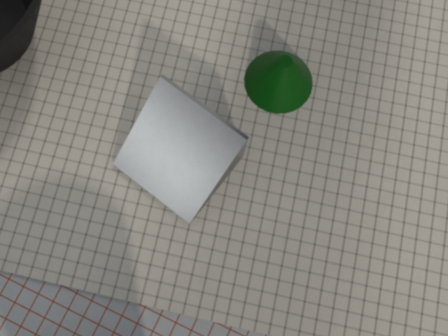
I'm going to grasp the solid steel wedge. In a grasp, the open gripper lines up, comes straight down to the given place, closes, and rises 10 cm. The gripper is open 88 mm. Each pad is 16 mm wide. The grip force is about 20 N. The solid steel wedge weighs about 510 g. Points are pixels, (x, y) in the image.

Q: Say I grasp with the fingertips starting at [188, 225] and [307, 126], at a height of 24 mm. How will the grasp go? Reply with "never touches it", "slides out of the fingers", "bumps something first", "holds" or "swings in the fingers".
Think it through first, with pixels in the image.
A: Way in: clear.
Between the pads: nothing. They close 2 mm to the side of it.
Answer: never touches it
